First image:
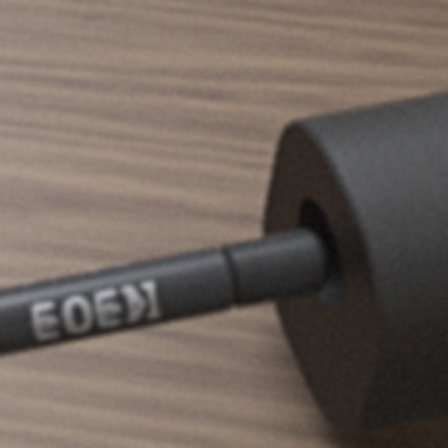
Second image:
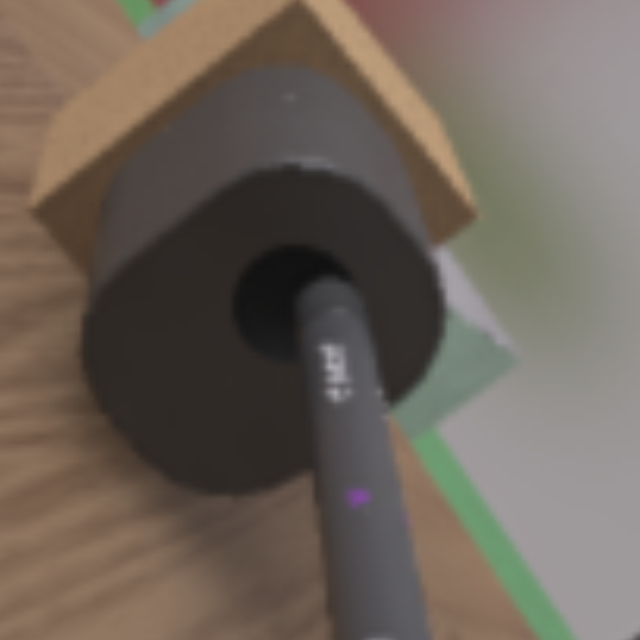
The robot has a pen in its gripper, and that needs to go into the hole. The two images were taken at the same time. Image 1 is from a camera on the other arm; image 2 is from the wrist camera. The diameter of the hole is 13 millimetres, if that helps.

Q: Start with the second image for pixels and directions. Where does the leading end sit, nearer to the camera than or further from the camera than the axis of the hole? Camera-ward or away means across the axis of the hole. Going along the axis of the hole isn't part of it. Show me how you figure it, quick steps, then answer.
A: The second image: leading end at (328, 310), hole at (295, 305)
The first image: leading end at (320, 259), hole at (320, 253)
Let g be the gap along the axis, d the offset away from the second image's camera, and s the offset to the right in the second image
s ≈ 3.3 mm
In the second image it looks 1.0 mm out along the axis: 0.32 g + 0.95 d - 0.02 s = 1.0
In the first image it looks 0.2 mm out along the axis: 0.95 g - 0.32 s = 0.2
Solving: g = 1.3 mm, d = 0.7 mm
Answer: further
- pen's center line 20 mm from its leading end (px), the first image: (150, 292)
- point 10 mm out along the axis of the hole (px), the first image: (237, 270)
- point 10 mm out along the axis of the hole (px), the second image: (299, 337)
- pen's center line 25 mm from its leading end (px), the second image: (342, 397)
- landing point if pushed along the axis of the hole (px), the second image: (328, 306)
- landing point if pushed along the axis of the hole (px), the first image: (331, 256)
